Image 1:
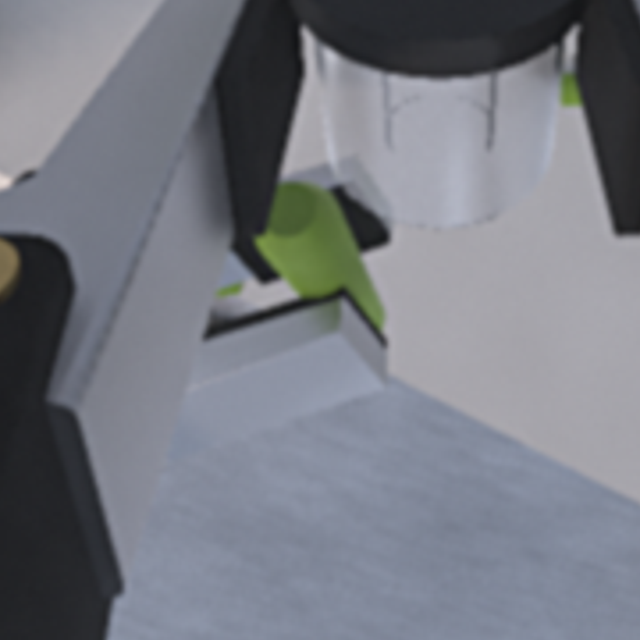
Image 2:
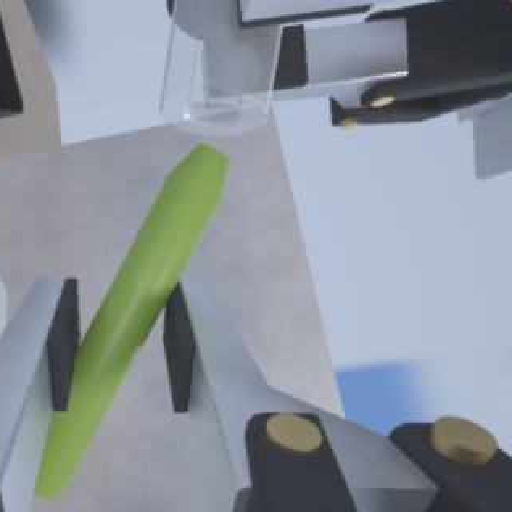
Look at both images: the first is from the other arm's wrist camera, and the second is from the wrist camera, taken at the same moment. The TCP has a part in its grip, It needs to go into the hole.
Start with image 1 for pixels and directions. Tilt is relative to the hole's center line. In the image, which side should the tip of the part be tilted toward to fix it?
Right
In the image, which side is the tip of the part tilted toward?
Left
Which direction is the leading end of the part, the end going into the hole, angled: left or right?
left
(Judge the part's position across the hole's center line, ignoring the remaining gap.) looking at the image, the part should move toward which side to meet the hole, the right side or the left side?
the right side
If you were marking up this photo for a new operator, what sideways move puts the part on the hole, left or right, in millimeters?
Right, 15.6 mm
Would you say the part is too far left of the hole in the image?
Yes
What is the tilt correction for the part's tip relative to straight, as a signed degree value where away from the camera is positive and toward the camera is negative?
+20°
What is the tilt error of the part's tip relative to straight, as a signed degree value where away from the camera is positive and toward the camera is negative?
-20°
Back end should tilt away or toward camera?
toward
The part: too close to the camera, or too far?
Too far
